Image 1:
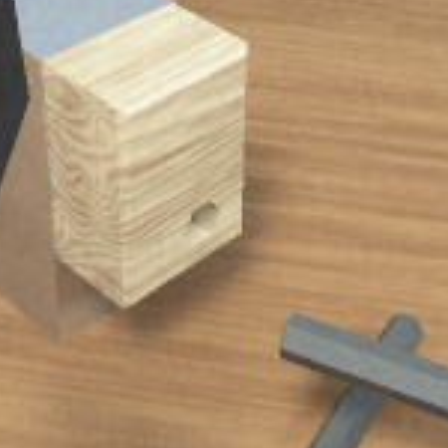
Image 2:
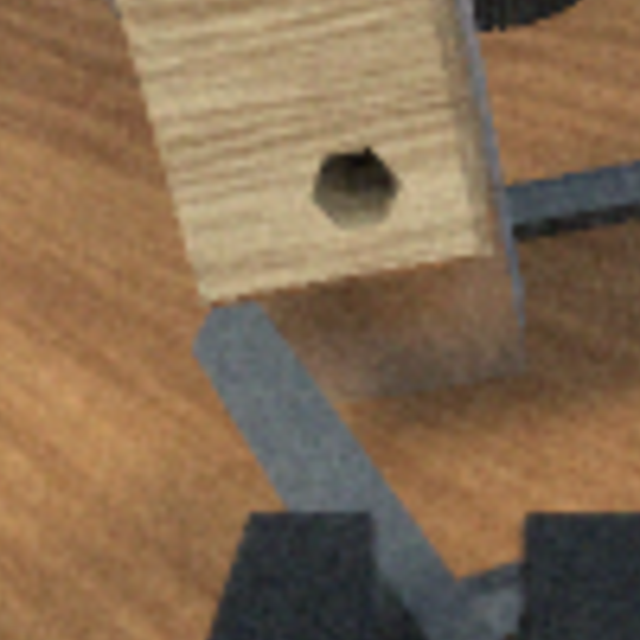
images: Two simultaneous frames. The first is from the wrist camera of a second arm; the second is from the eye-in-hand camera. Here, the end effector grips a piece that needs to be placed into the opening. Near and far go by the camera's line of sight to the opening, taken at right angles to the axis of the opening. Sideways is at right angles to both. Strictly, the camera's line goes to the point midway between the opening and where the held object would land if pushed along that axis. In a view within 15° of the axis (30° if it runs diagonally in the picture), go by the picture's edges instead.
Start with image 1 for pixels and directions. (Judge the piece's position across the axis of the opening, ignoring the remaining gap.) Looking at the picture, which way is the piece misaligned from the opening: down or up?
Down
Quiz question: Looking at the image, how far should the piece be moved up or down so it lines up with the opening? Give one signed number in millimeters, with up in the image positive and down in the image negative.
+10 mm
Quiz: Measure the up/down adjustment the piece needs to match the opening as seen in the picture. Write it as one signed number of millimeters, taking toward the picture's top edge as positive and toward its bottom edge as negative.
+10 mm
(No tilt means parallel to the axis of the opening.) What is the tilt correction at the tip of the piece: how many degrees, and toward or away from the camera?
13.8° away from the camera
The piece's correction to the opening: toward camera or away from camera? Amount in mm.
Away from camera, 7 mm.
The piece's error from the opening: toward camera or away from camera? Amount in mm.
Toward camera, 7 mm.
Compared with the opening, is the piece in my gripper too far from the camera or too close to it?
It's too close to the camera.
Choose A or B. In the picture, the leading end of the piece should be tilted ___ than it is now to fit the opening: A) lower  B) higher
B
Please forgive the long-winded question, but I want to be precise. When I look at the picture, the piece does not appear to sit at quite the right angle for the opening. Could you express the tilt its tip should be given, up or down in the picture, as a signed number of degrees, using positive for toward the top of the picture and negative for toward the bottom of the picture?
+14.4°
